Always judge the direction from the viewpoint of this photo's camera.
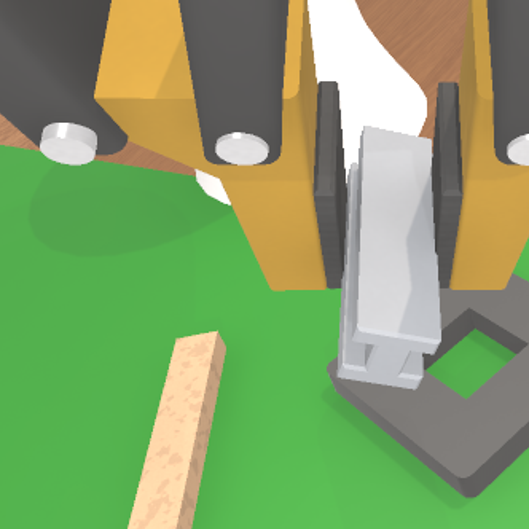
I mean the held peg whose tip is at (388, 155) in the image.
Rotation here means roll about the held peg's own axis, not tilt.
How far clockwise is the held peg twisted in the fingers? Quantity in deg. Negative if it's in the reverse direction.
15.4

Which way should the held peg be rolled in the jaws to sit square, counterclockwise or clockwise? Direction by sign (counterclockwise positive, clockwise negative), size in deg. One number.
15.4
